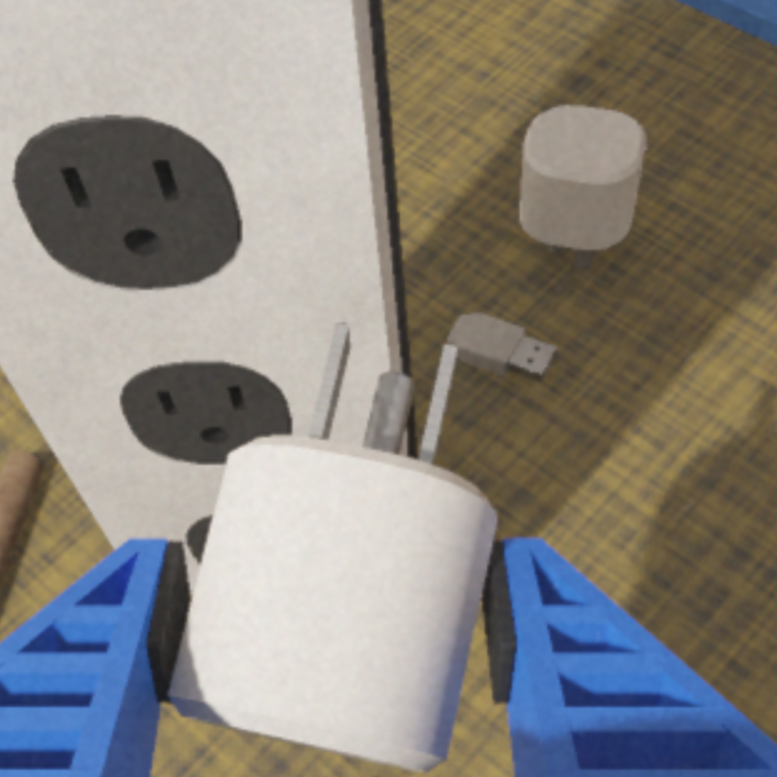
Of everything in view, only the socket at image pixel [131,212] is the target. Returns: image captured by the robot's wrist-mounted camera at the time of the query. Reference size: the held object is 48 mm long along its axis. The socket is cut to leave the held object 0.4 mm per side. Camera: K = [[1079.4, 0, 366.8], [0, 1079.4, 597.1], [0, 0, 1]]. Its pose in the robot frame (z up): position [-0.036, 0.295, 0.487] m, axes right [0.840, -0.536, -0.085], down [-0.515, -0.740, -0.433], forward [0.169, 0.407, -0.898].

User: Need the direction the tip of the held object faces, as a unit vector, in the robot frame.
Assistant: [0.71, 0.66, 0.26]
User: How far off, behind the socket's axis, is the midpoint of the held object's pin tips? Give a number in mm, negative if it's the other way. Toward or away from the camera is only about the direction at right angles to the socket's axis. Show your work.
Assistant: Tip at (397, 359), socket at (131, 212)
Gap along the axis ≈ 33.5 mm
Pushed straight in, it lands at (389, 160)
Its miss has a component of 72.0 px toward the viewer
Scale that way ≈ 5.59 px/mm
Offset = 72.0 / 5.59 = 12.9 mm
Final answer: -12.9
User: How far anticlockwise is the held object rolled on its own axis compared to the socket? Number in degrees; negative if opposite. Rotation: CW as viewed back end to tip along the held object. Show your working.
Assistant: Across its tip, its midline runs from (340, 348) to (454, 371)
Matched to the socket, that would run from (340, 350) to (454, 369)
So it's rolled about 5° clockwise
Final answer: -5
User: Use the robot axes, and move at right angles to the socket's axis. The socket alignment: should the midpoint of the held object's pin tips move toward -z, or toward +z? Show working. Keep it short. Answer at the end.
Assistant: Move to the right ≈ -35.2 mm, along [0.84, -0.51, -0.20]
Move away from the viewer ≈ 12.9 mm, along [-0.17, 0.11, -0.98]
z: -35.2 × -0.2 + 12.9 × -0.98 = -5.6 mm
Final answer: -z
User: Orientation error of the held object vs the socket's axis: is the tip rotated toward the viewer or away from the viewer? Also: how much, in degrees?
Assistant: 18 degrees toward
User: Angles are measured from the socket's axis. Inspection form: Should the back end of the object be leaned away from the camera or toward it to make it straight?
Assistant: The back end should be leaned 18° toward the camera.
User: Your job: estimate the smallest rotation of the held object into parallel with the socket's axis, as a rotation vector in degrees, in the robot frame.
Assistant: [-13, 8, 15]
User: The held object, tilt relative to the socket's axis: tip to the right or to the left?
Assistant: Right
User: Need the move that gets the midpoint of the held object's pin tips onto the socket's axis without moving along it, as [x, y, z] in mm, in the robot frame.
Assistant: [-31.6, 19.4, -5.5]
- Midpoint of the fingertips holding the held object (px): (335, 569)
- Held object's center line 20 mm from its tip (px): (361, 516)
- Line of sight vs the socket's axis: 45 degrees
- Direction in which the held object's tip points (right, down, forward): [0.22, -0.96, 0.16]
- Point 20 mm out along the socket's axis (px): (120, 323)
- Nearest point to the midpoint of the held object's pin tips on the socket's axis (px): (111, 406)
